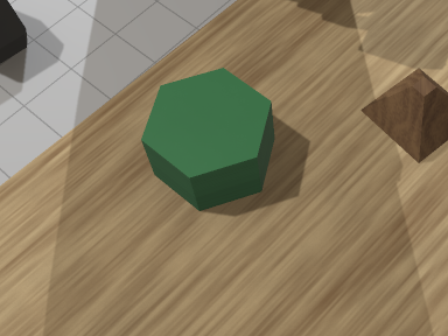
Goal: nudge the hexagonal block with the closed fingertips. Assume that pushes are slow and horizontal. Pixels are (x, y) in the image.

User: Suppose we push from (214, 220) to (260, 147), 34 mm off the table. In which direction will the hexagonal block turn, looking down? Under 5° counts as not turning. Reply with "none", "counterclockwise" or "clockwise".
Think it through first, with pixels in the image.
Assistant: In the image, it goes mostly up.
The center of mass is at (211, 139). Projected to the push's height, it's at (209, 128).
The push's line passes right of the center of mass.
Pushing up, right of the center of mass, turns it counterclockwise.
Answer: counterclockwise
